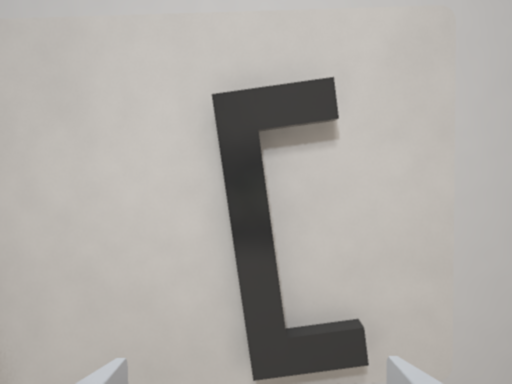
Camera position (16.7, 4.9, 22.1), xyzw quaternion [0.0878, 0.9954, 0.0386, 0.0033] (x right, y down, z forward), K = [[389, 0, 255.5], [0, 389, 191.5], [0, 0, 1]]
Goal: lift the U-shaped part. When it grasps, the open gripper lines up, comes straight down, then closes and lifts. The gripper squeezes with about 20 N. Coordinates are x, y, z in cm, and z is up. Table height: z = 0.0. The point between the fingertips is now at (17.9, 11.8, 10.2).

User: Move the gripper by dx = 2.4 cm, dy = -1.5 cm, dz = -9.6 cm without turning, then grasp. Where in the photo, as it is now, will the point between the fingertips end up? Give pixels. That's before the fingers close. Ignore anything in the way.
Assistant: (210, 268)

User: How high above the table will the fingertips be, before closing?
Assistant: 0.6 cm

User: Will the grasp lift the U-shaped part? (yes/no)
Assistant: yes

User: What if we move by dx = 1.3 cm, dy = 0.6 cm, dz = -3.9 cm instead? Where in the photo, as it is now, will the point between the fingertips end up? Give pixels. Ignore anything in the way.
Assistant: (230, 349)

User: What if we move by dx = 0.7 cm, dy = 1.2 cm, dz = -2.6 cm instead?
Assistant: (245, 377)

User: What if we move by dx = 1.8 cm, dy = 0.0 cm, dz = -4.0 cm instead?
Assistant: (214, 336)

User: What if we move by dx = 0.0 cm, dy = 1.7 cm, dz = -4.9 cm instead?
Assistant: (263, 355)

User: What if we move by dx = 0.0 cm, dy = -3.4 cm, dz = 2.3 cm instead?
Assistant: (233, 306)

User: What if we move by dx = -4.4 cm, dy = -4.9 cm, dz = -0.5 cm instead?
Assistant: (364, 206)
